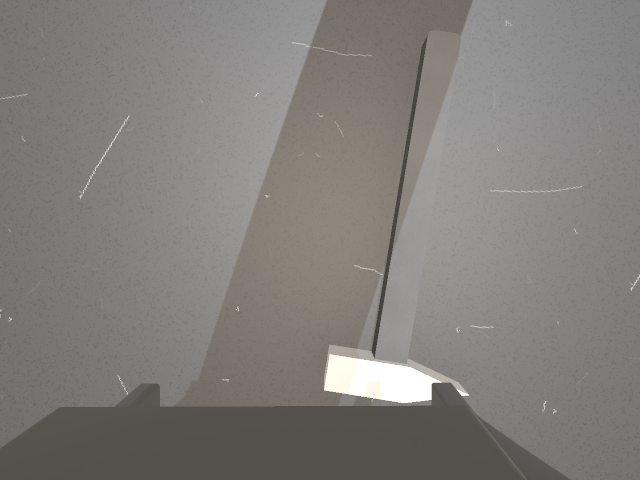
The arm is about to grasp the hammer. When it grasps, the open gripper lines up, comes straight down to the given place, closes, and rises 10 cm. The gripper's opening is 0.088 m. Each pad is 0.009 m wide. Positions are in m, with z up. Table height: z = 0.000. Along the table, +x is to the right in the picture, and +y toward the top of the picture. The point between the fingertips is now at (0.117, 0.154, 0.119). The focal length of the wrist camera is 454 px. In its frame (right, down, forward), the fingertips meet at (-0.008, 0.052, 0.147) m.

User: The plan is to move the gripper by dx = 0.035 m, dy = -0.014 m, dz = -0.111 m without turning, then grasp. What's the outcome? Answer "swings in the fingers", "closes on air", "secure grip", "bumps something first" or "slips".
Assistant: secure grip

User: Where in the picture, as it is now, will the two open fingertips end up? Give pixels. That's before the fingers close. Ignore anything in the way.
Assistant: (292, 350) and (447, 349)

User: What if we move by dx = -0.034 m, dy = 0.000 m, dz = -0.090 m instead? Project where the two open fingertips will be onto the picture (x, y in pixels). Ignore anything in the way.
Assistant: (157, 334) and (325, 333)

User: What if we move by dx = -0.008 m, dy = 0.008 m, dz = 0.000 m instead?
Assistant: (136, 375) and (407, 374)

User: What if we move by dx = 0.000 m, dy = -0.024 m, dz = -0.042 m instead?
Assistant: (197, 419) and (407, 418)

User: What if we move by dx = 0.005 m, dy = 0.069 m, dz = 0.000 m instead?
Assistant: (172, 189) and (447, 186)
